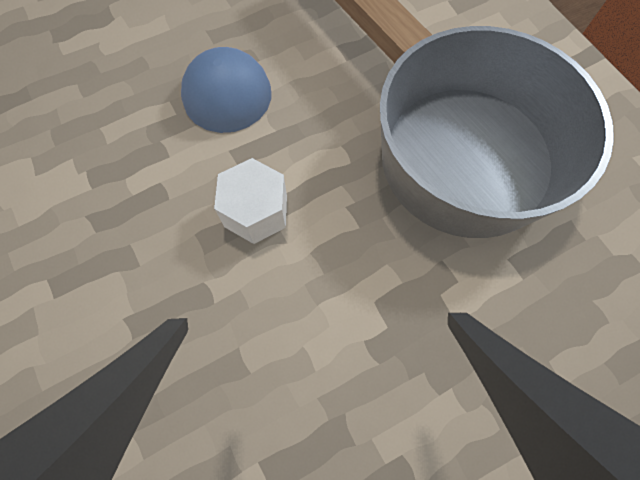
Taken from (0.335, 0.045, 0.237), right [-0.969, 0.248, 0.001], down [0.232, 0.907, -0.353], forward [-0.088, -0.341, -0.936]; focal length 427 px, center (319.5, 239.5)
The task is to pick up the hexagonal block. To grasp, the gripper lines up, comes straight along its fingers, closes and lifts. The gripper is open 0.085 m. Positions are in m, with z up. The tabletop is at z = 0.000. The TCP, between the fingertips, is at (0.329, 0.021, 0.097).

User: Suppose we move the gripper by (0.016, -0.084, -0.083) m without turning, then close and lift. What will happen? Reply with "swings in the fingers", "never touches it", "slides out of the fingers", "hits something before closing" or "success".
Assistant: success

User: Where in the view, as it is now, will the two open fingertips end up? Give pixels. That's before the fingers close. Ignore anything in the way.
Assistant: (180, 212) and (329, 209)
